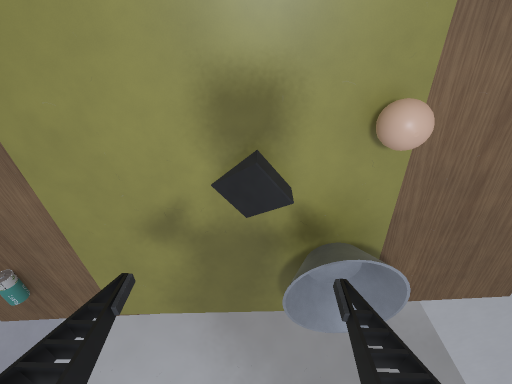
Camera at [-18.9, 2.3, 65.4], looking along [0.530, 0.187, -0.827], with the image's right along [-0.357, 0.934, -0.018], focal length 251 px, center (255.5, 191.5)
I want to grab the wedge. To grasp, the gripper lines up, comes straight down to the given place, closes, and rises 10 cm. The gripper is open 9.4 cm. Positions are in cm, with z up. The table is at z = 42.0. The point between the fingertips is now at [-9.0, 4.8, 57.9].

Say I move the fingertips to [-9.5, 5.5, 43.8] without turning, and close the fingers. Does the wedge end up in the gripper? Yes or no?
No

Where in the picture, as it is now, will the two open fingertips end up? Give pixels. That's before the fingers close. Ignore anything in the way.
[206, 148] and [307, 151]

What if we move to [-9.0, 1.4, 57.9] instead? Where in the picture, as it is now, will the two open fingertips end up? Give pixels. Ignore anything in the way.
[56, 258] and [266, 264]

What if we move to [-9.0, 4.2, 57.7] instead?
[124, 270] and [322, 276]

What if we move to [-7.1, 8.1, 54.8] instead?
[204, 265] and [351, 269]

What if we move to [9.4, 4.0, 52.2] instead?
[131, 333] and [221, 335]
